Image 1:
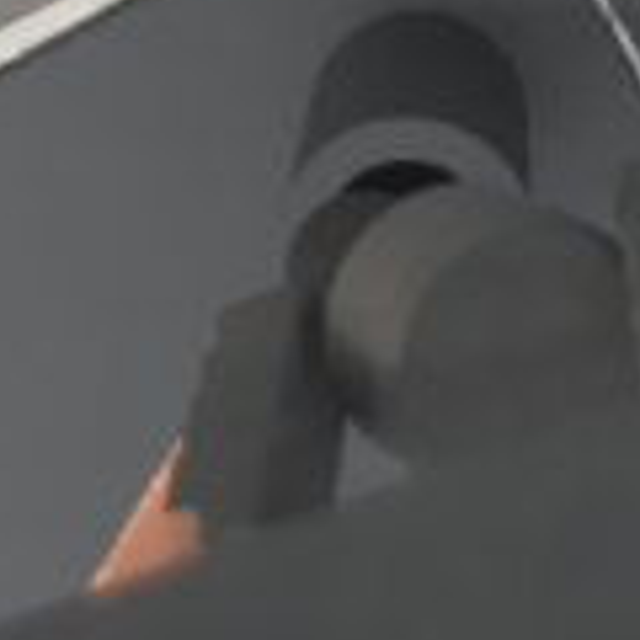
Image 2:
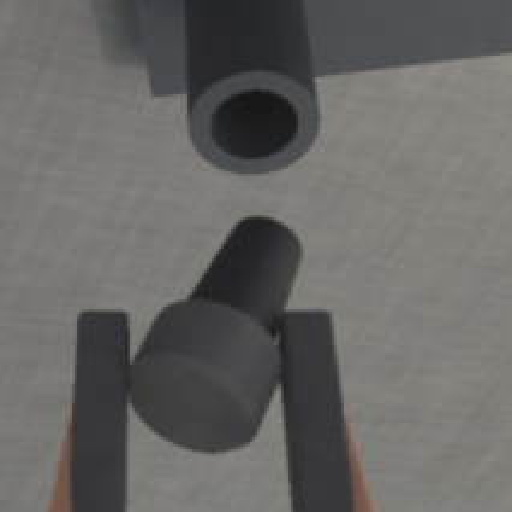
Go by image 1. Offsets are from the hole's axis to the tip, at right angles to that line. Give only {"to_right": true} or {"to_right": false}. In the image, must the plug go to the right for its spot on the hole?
{"to_right": true}

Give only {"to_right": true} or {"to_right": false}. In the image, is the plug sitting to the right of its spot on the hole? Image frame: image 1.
{"to_right": false}

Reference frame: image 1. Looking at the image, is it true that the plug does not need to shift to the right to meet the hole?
No

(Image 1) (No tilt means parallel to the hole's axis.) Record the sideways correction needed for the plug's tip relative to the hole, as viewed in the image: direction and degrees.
Right, 20°

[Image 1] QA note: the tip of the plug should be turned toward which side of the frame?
Right

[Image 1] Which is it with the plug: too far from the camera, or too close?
Too close to the camera, 4 mm.

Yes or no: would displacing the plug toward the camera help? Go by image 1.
No

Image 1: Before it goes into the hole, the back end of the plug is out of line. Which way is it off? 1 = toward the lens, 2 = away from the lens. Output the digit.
1

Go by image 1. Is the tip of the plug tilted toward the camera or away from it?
away

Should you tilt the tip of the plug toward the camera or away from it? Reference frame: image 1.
toward
